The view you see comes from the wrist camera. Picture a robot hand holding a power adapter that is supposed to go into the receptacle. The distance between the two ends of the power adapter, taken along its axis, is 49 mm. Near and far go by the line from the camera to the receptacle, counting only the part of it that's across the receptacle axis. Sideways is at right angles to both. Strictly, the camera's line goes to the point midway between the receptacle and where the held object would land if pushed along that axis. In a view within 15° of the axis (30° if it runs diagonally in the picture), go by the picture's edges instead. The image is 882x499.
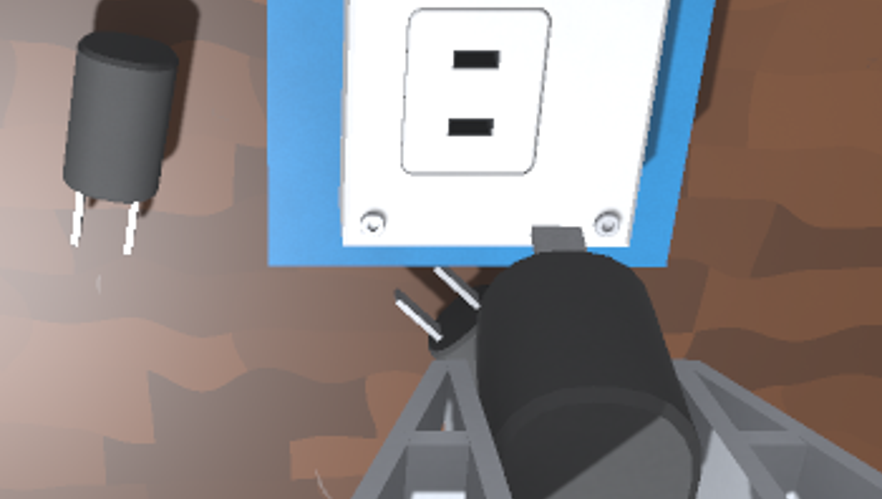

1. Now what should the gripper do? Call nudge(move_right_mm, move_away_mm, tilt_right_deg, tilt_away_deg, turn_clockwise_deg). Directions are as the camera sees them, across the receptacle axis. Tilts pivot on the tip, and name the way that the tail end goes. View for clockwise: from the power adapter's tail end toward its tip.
nudge(-1.2, 0.5, 4, 4, 0)

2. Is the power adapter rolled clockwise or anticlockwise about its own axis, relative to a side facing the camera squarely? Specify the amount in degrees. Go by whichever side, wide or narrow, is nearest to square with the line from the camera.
16° clockwise

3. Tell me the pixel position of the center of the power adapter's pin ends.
(550, 274)

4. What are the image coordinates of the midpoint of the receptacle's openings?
(473, 94)

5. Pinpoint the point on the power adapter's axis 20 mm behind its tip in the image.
(564, 346)

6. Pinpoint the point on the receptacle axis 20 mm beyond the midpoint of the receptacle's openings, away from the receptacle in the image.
(488, 135)

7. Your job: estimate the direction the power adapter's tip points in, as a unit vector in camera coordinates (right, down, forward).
[0.10, -0.50, 0.86]

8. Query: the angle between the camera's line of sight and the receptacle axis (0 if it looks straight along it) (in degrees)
21

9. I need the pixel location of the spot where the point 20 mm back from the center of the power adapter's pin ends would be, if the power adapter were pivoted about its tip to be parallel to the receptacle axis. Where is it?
(580, 352)

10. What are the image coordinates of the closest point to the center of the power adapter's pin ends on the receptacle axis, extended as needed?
(542, 280)

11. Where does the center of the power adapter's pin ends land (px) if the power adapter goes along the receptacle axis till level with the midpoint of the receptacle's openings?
(479, 89)
